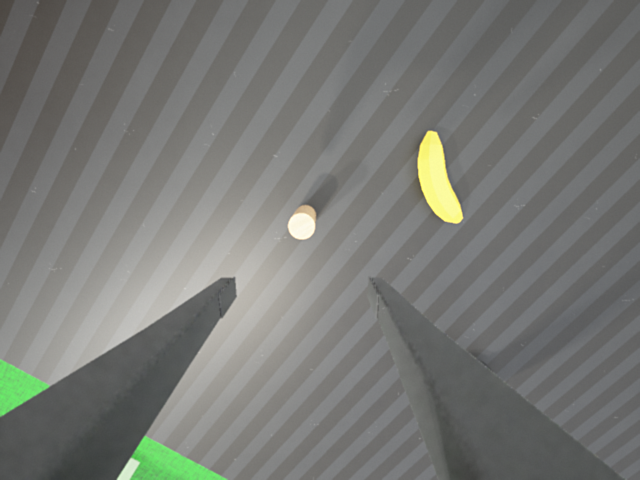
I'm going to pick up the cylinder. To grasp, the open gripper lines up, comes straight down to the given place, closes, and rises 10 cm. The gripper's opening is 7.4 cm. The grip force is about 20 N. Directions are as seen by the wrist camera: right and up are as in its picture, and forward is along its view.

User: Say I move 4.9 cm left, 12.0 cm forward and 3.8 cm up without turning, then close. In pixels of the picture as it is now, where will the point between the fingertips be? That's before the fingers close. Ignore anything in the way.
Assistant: (261, 228)

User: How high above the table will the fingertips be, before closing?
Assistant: 2.4 cm

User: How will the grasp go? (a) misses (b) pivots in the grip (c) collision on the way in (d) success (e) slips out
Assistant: c
